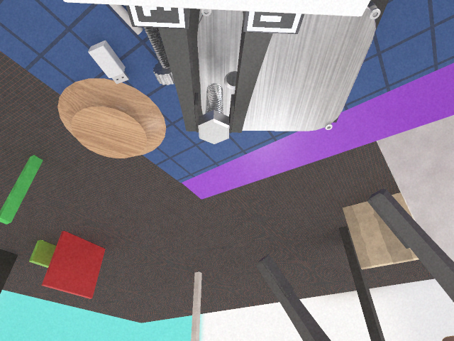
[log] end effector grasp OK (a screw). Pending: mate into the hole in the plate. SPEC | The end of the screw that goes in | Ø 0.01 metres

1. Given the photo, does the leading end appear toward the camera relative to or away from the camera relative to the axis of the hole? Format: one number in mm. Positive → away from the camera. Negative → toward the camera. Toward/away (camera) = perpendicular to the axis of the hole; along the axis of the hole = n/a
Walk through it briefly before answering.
Leading end at (214, 89), hole at (234, 80)
Gap along the axis ≈ 11.5 mm
Pushed straight in, it lands at (215, 78)
Its miss has a component of 2.6 px toward the camera
Scale that way ≈ 1.41 px/mm
Offset = 2.6 / 1.41 = 1.8 mm
So: -1.8
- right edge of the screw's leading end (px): (222, 89)
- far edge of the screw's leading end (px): (215, 96)
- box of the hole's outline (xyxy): [226, 73, 242, 87]
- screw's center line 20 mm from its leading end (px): (214, 112)
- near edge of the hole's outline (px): (234, 73)
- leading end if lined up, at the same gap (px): (235, 92)
